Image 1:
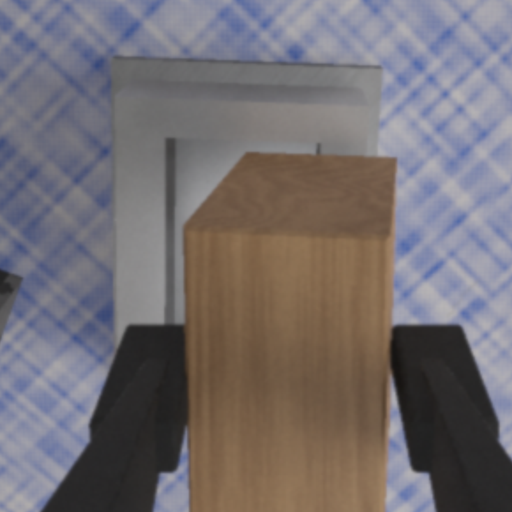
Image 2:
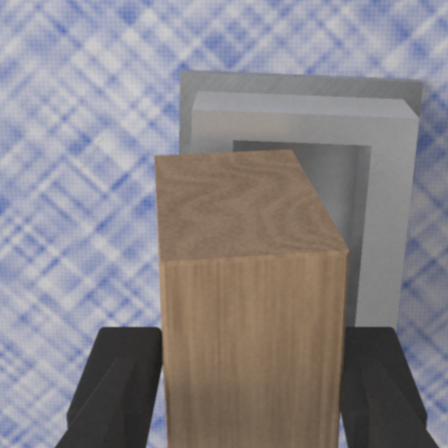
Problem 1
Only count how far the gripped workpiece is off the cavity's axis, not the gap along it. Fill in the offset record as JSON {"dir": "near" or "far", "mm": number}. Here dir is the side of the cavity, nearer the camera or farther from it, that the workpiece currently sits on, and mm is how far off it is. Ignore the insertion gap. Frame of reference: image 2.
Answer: {"dir": "near", "mm": 1}
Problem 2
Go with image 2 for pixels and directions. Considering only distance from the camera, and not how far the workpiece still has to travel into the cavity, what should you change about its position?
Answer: Move it farther from the camera
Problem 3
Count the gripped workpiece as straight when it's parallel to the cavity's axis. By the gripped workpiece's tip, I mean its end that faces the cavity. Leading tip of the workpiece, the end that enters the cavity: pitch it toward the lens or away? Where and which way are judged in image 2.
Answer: Away
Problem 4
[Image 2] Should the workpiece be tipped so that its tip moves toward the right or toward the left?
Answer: Its tip should move toward the right.
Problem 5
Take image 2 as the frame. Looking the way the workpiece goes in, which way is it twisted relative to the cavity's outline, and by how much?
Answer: Counterclockwise, 2°
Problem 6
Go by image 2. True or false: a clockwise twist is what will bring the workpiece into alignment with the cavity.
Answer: True
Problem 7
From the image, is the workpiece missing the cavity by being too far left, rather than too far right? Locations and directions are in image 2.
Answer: Yes
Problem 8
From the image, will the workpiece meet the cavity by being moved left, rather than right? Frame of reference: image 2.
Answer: No
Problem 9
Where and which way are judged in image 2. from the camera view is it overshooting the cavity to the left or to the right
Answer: to the left
